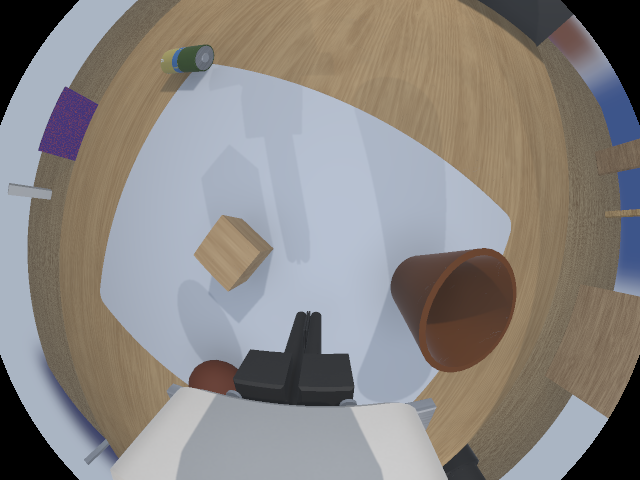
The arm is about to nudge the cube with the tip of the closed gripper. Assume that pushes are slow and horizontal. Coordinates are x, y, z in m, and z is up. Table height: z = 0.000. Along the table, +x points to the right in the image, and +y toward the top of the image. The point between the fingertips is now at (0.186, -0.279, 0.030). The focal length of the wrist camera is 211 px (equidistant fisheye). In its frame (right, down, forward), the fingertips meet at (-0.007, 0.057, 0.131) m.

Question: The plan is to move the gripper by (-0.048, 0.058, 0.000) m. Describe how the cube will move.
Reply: It slides, and turns counterclockwise by about 50° (seen from above).
